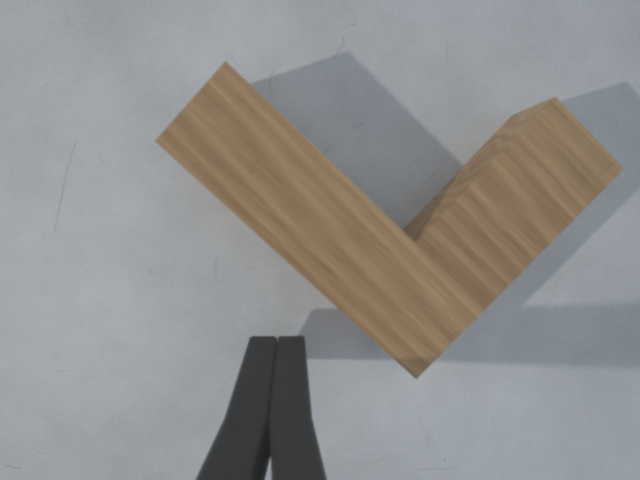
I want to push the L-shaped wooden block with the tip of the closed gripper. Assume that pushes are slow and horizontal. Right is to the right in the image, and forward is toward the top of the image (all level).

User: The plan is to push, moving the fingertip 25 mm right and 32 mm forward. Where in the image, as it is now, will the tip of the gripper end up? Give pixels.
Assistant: [361, 248]

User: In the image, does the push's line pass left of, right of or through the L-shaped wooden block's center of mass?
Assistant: Through it

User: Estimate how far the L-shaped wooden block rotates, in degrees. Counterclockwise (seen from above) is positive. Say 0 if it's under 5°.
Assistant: 0
